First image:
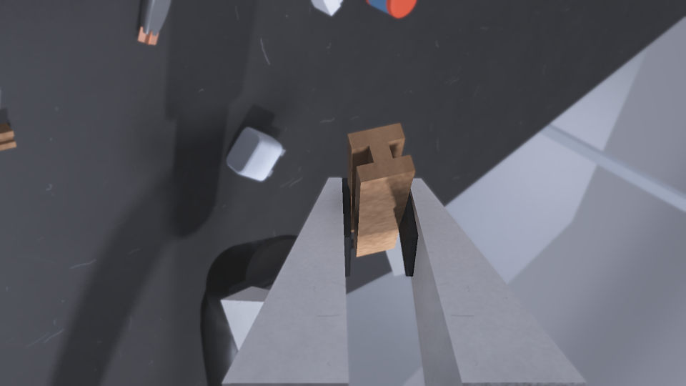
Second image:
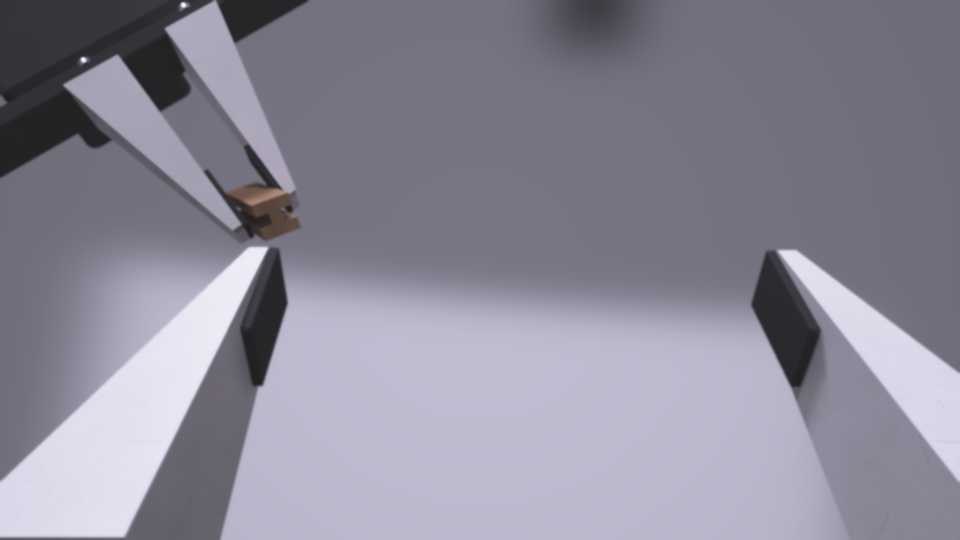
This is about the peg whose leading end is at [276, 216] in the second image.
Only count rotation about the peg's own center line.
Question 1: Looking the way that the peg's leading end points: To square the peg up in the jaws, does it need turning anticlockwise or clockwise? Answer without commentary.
clockwise
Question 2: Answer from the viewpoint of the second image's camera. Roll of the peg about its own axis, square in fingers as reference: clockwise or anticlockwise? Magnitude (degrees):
clockwise, 13°
